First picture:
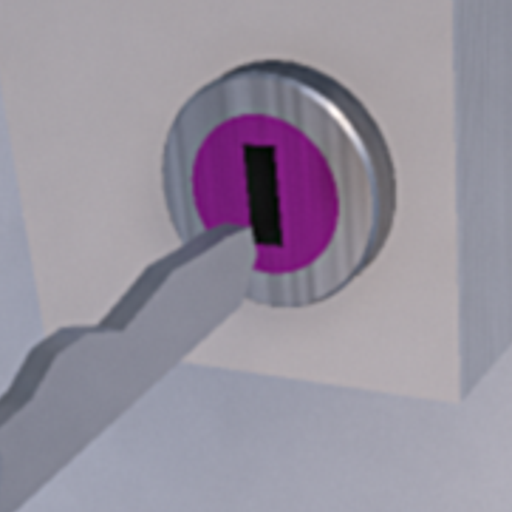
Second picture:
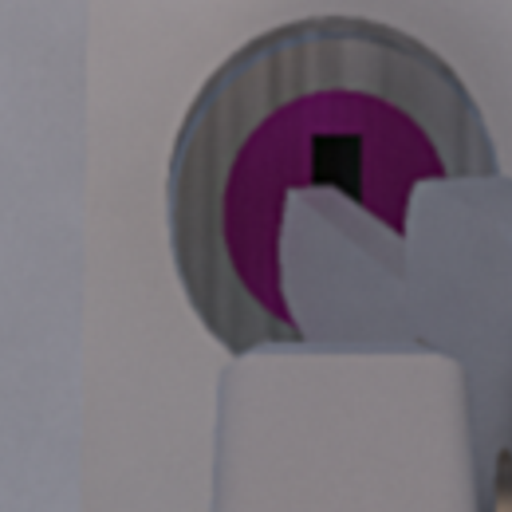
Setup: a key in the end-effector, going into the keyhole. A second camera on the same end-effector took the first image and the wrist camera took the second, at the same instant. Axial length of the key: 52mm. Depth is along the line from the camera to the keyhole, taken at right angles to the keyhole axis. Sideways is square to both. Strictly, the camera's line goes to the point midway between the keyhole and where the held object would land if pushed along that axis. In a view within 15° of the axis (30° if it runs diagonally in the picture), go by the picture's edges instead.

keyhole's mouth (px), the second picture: (337, 210)
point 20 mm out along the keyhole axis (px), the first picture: (140, 284)
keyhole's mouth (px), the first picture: (263, 195)
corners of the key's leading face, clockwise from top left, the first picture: (225, 223), (250, 227), (256, 254), (231, 250)

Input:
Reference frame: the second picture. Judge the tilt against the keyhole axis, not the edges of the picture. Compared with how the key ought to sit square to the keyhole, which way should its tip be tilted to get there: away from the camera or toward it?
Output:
Toward it

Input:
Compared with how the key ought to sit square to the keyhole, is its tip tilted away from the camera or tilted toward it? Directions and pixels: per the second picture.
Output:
Away from the camera

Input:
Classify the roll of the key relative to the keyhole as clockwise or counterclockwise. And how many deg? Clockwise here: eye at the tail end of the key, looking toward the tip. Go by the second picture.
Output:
0°
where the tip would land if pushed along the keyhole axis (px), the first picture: (291, 201)
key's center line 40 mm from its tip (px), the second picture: (496, 448)
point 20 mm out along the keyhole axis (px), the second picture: (365, 345)
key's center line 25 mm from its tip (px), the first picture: (43, 411)
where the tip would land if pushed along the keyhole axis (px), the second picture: (294, 206)
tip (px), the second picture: (302, 260)

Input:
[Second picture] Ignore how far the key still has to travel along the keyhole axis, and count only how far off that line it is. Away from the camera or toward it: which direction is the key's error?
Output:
Toward the camera.

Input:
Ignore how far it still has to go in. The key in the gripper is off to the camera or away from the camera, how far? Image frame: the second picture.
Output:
To the camera, 0.8 mm.
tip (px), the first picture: (240, 238)

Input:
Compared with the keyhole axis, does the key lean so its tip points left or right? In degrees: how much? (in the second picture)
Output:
left, 10°

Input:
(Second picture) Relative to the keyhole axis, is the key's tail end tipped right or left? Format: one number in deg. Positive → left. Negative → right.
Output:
-10

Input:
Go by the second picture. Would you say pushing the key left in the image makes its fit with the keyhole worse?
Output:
Yes

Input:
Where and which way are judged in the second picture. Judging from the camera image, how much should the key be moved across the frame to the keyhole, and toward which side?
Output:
2.6 mm toward the right

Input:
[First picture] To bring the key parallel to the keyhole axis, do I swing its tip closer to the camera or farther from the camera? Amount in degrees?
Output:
farther, 12°
